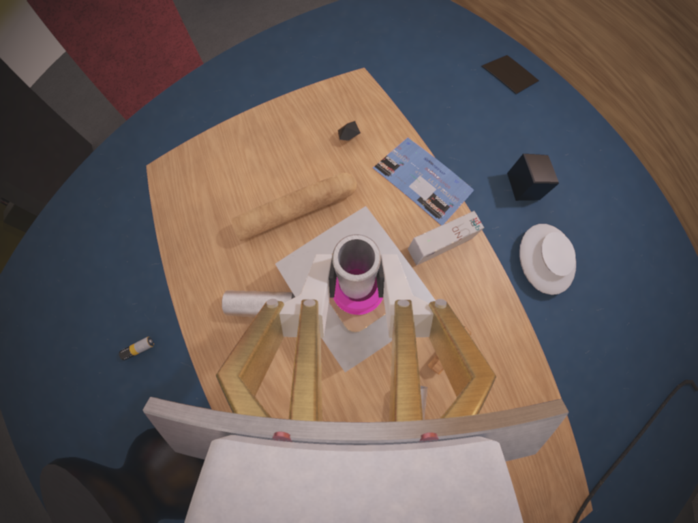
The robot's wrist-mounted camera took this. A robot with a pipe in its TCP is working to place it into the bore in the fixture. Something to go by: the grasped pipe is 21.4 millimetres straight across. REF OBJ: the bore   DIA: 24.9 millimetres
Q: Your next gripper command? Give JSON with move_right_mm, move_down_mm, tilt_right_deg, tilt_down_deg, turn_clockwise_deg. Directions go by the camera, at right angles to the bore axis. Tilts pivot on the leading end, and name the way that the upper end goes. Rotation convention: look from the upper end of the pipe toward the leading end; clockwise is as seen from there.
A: {"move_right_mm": 1.1, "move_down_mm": 0.0, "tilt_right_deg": 0, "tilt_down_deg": 0, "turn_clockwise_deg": 0}
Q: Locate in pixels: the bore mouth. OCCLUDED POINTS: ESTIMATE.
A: x=358, y=282
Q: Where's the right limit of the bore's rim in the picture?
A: x=377, y=282
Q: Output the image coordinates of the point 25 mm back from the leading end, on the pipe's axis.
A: x=356, y=273
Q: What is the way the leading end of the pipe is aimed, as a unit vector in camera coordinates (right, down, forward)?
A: [0.02, 0.25, 0.97]
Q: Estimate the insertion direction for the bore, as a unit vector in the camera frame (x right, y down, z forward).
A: [0.02, 0.25, 0.97]
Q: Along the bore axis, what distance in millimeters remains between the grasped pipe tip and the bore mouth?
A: Hard to tell from nearly end-on: roughly 0 to 6 mm. A side view would help.
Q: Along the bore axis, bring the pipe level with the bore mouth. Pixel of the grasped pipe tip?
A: x=356, y=282
